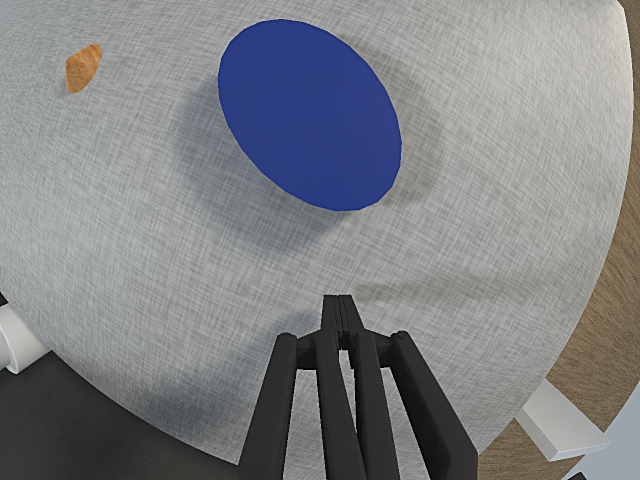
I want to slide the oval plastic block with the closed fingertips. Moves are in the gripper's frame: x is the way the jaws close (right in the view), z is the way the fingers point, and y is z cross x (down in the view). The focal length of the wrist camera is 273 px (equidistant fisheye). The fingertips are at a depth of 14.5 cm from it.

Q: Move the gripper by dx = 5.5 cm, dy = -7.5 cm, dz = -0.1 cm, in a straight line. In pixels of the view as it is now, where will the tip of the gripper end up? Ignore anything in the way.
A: (445, 165)

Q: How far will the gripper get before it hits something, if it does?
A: All the way
